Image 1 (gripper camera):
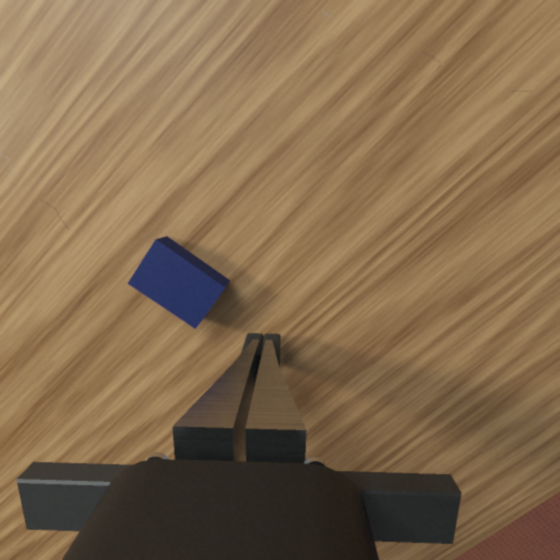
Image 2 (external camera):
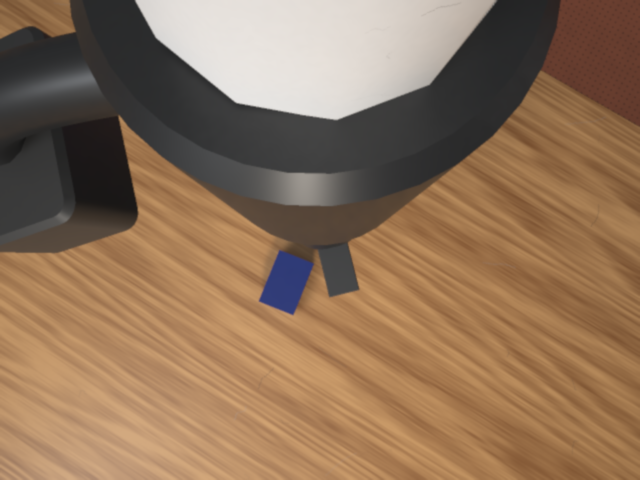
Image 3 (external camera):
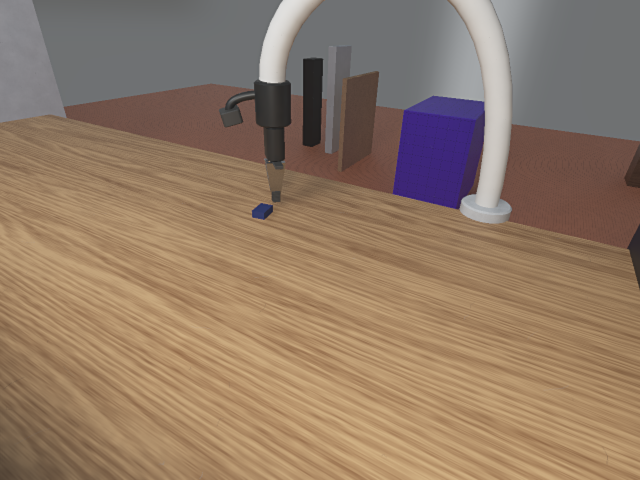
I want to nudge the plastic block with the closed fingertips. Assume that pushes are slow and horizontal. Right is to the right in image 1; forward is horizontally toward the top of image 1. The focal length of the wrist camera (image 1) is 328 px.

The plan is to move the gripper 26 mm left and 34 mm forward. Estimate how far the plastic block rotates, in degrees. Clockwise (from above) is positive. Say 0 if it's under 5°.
-35
